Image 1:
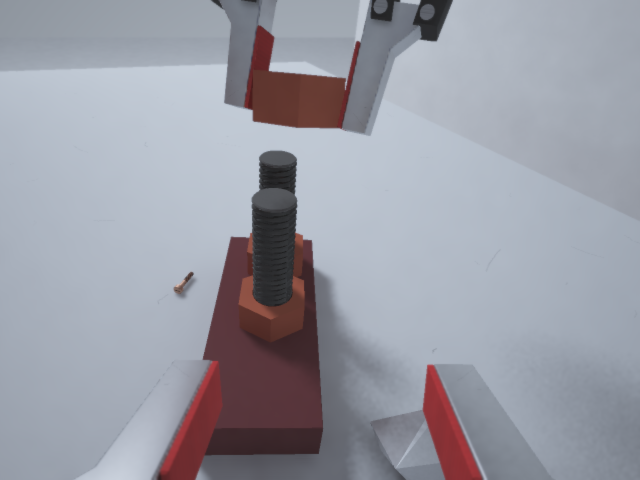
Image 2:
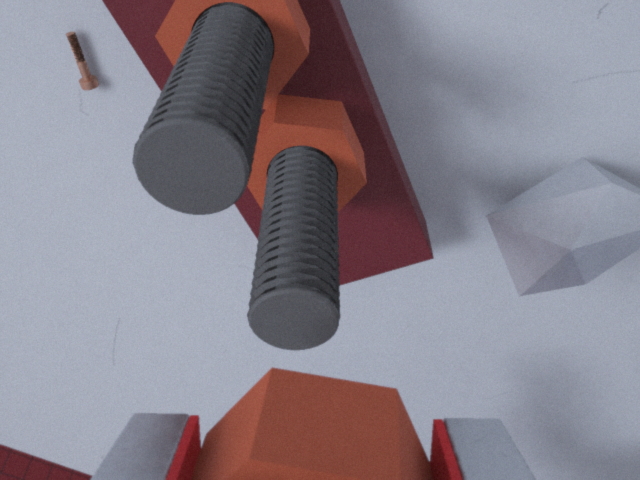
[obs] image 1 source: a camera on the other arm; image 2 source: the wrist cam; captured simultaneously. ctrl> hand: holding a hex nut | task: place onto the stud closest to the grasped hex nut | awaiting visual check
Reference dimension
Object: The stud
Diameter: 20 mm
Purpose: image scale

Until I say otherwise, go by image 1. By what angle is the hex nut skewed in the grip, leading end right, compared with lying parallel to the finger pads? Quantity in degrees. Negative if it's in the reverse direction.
5
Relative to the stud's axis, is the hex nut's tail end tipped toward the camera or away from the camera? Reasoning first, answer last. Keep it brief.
Leading end at [296, 122]
10 mm back along its center line: [298, 94]
If it were straight, that would be at [298, 95]
The difference has a component of 1.8 px away from the camera
At about 0.78 px/mm, that's 1.8 / 0.78 = 2.3 mm
Its tail end leans asin(2.3 / 10) = 13° that way, so its leading end points toward the camera
=> away
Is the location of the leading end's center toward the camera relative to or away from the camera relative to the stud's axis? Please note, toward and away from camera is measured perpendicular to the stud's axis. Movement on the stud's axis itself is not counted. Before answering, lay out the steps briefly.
Image 1: leading end at [296, 122], stud at [274, 198]
Image 2: leading end at [319, 451], stud at [293, 323]
Let g be the gap along the axis, d the offset away from image 1's camera, and s the offset to the right in image 1
s ≈ 7.7 mm
In image 1 it looks 29.2 mm out along the axis: 0.86 g + 0.5 d - 0.01 s = 29.2
In image 2 it looks 20.1 mm out along the axis: 0.76 g - 0.58 d - 0.3 s = 20.1
Solving: g = 32.1 mm, d = 3.4 mm
=> away
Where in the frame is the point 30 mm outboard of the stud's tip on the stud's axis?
[276, 129]
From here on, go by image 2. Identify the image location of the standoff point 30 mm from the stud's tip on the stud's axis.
[285, 458]
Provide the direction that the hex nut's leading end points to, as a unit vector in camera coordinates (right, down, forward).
[0.10, -0.46, 0.88]
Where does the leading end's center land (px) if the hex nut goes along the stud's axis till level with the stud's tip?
[321, 304]
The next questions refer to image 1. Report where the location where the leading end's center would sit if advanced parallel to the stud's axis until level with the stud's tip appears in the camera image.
[292, 195]
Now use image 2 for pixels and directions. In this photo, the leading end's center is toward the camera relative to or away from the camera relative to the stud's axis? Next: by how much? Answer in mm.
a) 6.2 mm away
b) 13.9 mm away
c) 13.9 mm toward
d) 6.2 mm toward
d
